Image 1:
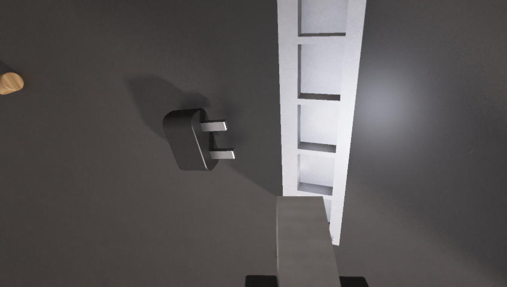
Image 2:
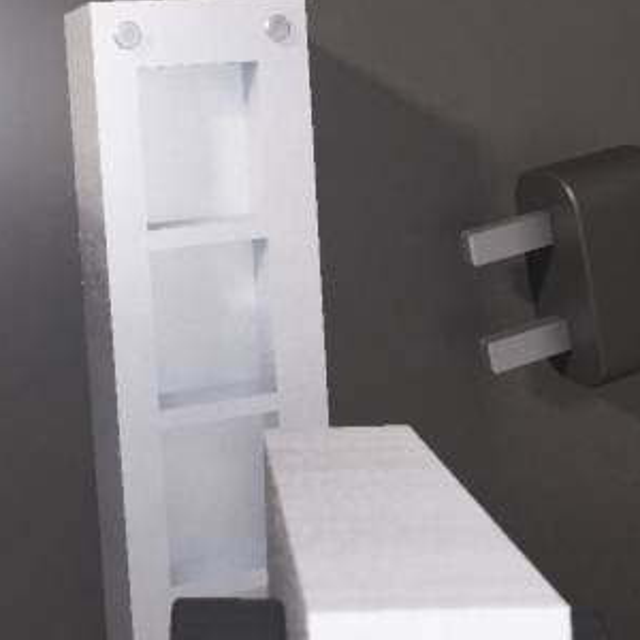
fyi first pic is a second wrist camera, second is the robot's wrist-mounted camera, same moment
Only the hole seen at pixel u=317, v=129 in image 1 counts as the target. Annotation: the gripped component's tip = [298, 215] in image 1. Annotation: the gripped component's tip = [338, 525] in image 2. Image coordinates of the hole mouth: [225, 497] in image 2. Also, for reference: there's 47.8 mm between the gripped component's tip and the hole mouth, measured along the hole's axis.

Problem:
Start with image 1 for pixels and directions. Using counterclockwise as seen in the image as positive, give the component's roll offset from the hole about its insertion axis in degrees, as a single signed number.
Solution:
-3
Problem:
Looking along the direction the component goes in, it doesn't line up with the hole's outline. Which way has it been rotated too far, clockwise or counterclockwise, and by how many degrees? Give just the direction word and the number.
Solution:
clockwise 3
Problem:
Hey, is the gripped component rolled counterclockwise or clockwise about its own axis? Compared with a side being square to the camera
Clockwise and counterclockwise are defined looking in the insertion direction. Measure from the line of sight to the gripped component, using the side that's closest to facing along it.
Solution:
clockwise
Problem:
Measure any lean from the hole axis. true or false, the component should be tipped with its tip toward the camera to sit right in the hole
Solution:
false
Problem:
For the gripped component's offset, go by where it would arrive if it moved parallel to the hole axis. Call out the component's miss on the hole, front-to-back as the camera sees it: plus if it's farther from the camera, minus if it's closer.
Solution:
+15 mm
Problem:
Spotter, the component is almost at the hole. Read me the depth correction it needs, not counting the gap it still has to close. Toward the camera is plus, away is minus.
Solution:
+15 mm
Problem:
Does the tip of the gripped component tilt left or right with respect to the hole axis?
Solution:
left
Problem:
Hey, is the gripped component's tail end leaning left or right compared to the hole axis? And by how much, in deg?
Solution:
17° right
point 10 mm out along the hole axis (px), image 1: [314, 138]
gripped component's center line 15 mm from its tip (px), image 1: [301, 248]
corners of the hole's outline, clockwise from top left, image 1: [297, 104], [339, 107], [335, 153], [297, 148]
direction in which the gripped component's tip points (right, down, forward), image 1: [0.04, -0.61, 0.79]
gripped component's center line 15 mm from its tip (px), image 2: [357, 571]
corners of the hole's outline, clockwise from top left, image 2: [160, 429], [278, 410], [287, 562], [170, 587]
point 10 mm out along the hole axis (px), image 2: [244, 522]
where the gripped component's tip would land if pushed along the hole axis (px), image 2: [220, 407]
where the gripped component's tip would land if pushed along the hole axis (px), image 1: [315, 154]
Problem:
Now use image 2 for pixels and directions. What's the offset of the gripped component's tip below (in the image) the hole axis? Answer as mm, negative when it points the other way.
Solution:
-15
